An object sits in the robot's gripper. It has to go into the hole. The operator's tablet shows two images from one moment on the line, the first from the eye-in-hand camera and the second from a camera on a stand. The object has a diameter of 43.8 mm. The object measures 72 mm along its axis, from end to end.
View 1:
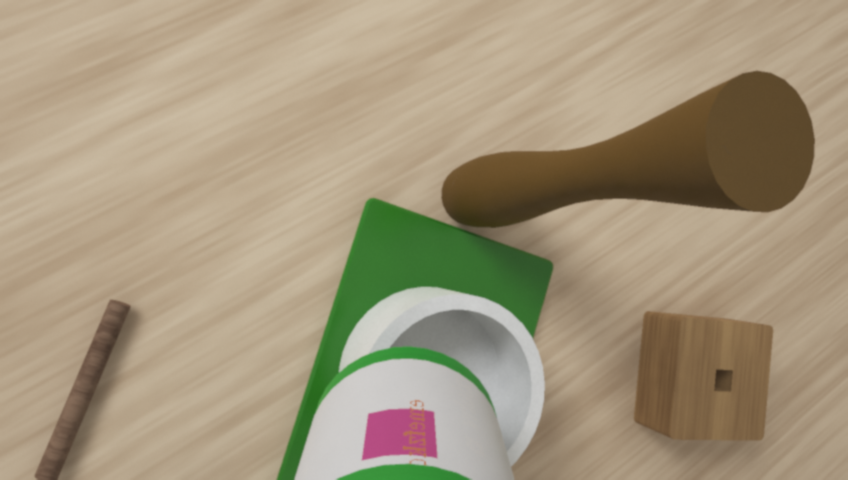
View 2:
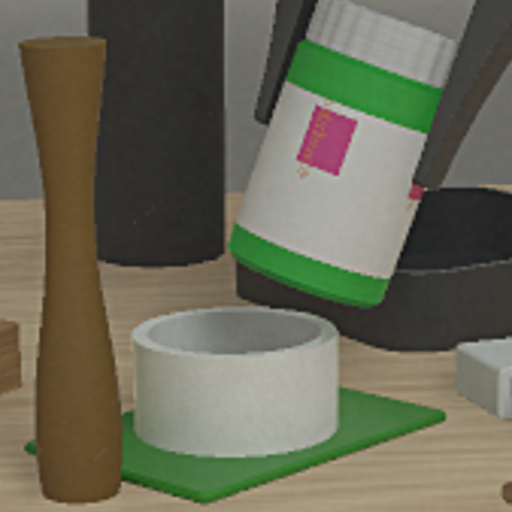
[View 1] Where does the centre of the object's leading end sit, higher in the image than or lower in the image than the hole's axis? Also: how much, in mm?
Lower, 2.7 mm
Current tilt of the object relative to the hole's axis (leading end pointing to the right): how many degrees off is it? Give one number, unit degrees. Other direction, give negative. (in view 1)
17
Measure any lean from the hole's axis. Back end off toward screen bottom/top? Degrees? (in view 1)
Toward screen bottom, 13°
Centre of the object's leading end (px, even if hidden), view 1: [405, 427]
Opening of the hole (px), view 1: [455, 394]
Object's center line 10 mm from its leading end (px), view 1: [405, 451]
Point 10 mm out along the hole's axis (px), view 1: [469, 404]
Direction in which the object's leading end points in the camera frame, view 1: [-0.02, -0.22, 0.98]
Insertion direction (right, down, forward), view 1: [-0.31, 0.00, 0.95]
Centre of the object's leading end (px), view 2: [301, 279]
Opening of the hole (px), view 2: [234, 331]
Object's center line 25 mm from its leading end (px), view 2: [334, 190]
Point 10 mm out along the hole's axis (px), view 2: [233, 295]
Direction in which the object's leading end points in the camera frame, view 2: [-0.34, 0.91, 0.23]
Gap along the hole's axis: 15.3 mm
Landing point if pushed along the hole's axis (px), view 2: [302, 335]
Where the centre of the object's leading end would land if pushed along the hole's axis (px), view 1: [389, 410]
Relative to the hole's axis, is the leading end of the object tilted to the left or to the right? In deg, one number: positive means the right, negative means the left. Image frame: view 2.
-21
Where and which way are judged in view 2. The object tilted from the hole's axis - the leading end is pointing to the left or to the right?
Left
